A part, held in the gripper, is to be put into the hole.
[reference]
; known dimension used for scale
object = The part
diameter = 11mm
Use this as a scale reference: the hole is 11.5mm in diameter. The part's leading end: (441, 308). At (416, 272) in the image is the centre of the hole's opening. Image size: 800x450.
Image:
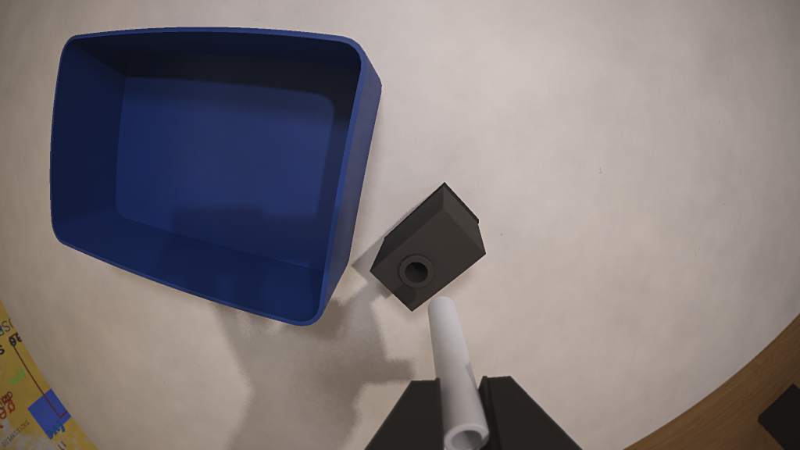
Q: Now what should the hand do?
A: Swing the part's back end 6° to the left and 5° further from the camera, pivoting on its tip. Shift the part 13 mm to the left and 3 mm further from the camera. Then push it straight in.
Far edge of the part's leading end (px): (440, 320)
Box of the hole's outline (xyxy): [404, 261, 428, 282]
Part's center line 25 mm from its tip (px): (448, 342)
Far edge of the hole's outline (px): (415, 282)
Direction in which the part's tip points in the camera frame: [0.02, -0.25, 0.97]
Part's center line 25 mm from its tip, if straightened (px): (439, 347)
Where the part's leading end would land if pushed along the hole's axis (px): (442, 270)
